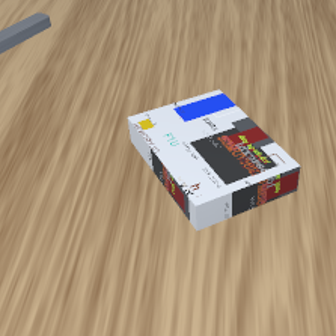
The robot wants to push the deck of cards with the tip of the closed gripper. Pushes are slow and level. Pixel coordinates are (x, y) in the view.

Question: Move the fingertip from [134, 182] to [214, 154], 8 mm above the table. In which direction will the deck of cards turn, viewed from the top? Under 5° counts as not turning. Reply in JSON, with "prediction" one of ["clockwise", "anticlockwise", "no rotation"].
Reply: {"prediction": "no rotation"}
